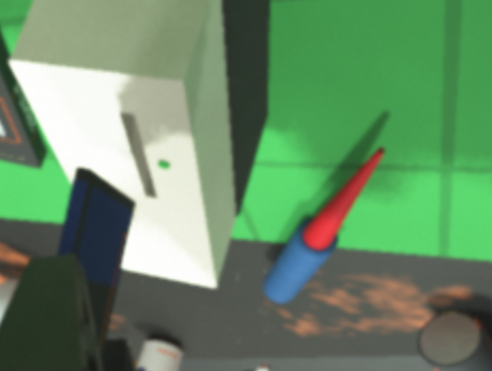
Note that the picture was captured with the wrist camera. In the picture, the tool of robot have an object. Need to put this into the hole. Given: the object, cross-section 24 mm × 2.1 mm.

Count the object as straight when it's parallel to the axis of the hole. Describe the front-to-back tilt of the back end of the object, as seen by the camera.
Leaning away from the camera
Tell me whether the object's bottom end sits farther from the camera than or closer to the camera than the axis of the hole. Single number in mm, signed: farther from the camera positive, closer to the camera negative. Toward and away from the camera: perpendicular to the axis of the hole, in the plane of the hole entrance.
-5.7
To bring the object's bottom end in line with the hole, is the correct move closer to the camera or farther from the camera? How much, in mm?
Farther, 5.7 mm
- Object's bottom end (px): (109, 185)
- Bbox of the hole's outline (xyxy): [118, 111, 158, 199]
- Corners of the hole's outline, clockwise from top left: (118, 111), (134, 114), (158, 199), (145, 196)
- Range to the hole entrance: 10.9 cm
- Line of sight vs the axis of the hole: 62°
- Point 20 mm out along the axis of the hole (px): (102, 273)
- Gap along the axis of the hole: 8.6 mm
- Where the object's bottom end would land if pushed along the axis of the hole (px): (126, 135)
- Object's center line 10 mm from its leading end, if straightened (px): (89, 245)
